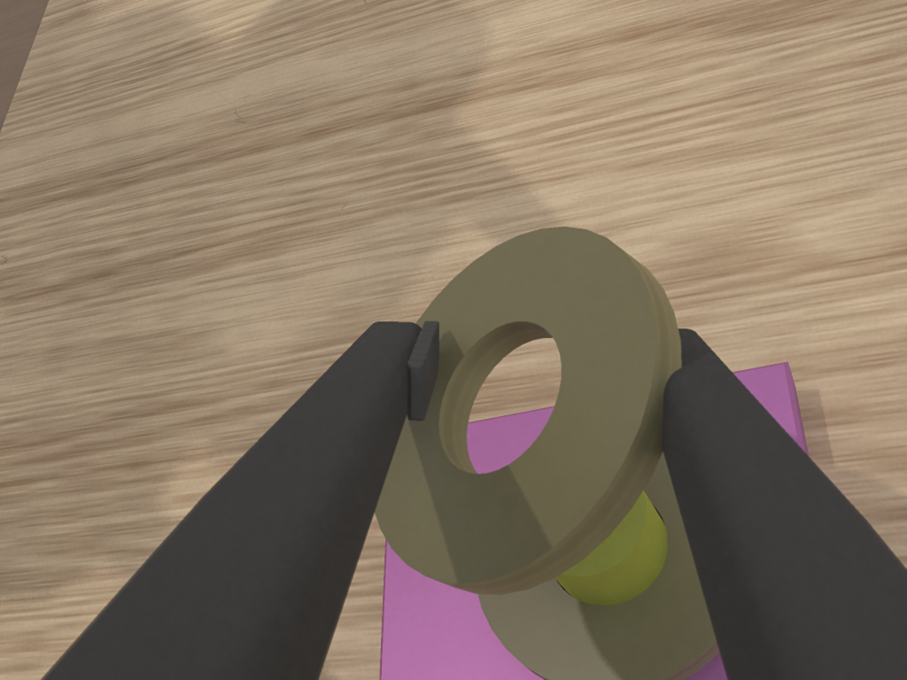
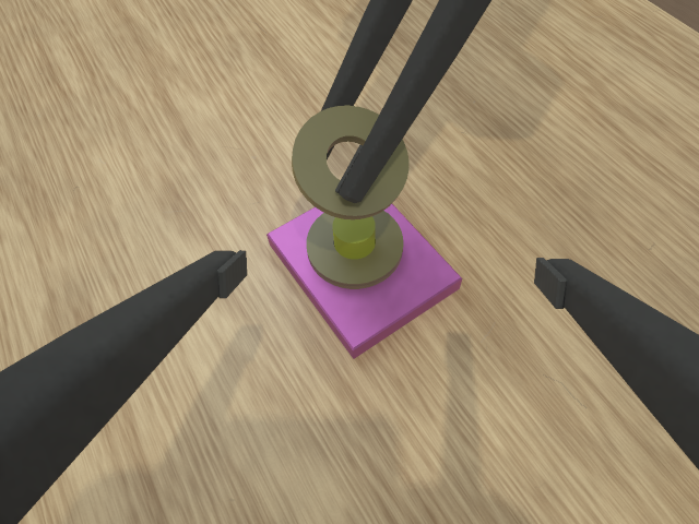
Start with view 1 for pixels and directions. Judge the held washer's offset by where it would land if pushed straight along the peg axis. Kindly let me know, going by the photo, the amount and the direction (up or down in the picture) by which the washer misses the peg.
Down, 2 mm

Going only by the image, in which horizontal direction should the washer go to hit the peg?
Leftward

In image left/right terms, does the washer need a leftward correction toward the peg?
Yes

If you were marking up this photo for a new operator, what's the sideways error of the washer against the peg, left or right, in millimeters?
Right, 3 mm

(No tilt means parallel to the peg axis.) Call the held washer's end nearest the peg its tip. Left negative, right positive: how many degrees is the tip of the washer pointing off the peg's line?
22°

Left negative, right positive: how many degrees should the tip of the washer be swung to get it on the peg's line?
-22°
